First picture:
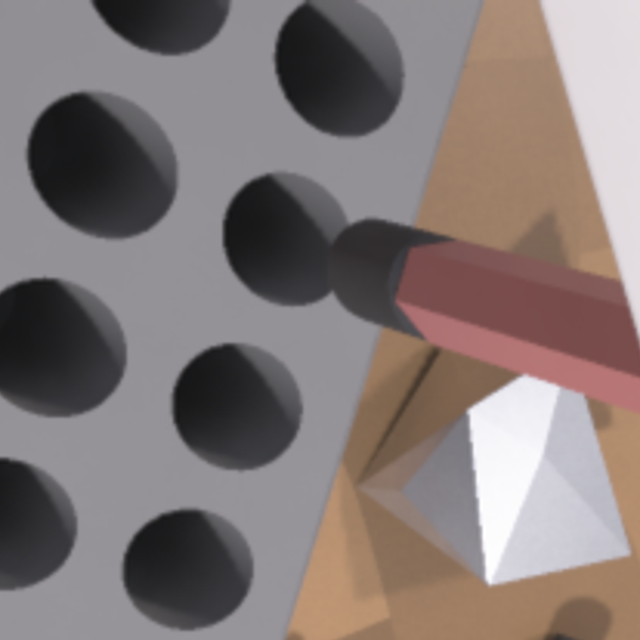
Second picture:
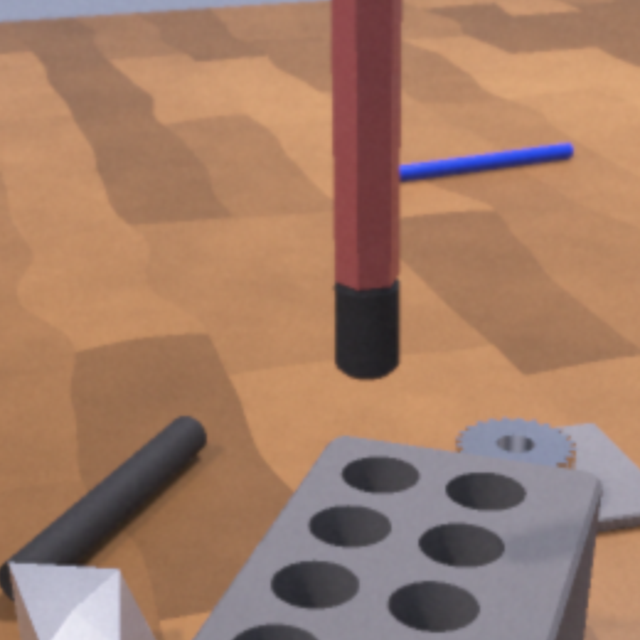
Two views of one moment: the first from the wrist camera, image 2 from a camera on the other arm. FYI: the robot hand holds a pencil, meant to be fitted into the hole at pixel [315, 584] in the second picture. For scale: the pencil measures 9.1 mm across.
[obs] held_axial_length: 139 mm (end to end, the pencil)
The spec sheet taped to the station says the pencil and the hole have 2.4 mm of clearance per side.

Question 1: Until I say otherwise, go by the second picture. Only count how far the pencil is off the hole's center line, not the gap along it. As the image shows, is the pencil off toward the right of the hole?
Yes
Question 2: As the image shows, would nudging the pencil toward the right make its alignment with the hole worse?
Yes
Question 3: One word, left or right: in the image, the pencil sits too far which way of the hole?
right
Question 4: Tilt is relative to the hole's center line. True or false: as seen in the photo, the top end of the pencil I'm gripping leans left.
True
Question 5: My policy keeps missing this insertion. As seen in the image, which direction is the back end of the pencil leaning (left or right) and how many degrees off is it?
Left, 2 degrees
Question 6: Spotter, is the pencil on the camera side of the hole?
Yes
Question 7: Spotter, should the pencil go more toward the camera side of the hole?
No
